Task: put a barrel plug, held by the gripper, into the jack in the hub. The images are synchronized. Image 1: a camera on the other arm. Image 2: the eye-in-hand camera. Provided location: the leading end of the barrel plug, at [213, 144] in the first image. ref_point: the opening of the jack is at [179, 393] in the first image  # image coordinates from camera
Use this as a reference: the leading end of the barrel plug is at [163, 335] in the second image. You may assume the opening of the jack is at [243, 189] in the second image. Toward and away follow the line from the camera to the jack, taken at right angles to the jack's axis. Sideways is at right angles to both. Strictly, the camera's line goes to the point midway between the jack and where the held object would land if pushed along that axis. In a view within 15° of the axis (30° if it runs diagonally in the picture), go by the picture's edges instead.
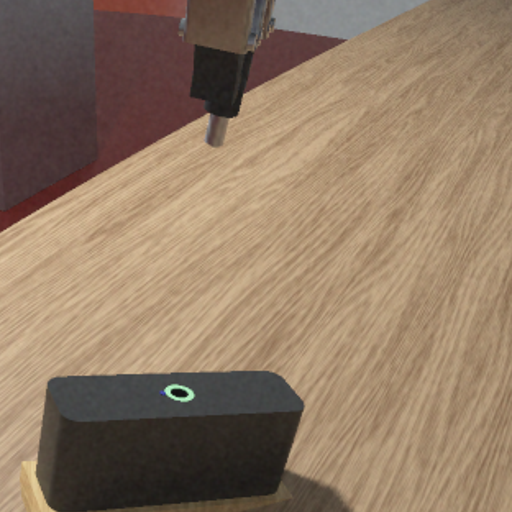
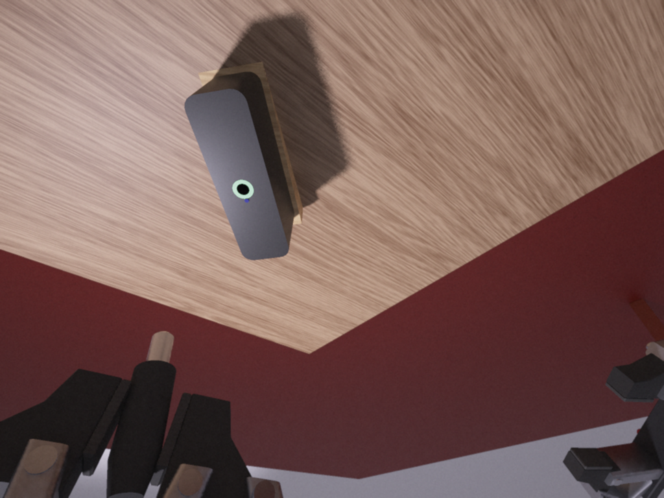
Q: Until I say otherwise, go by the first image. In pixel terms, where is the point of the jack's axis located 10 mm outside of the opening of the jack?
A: [185, 365]
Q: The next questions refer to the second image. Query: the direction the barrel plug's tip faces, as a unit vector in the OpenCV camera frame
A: [-0.18, -0.62, 0.76]
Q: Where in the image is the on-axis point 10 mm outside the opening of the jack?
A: [238, 200]
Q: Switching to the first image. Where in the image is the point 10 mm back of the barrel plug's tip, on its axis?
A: [220, 113]
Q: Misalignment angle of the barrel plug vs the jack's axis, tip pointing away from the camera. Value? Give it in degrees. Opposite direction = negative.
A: 10.5
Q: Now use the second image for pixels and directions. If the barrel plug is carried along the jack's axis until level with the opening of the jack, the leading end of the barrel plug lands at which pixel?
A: [230, 196]
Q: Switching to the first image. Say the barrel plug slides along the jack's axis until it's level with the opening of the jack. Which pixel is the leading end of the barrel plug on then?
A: [163, 382]
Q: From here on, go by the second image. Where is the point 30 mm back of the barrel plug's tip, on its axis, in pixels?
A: [136, 452]
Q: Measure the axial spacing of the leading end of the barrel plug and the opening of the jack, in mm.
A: 79.1 mm
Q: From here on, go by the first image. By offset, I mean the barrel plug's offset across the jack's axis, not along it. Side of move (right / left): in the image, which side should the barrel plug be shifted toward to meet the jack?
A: Right
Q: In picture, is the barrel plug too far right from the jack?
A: No
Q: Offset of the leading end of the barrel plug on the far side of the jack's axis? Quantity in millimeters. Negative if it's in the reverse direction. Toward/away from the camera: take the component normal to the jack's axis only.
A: 4.7
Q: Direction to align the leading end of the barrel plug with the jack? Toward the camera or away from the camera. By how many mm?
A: toward, 4.7 mm
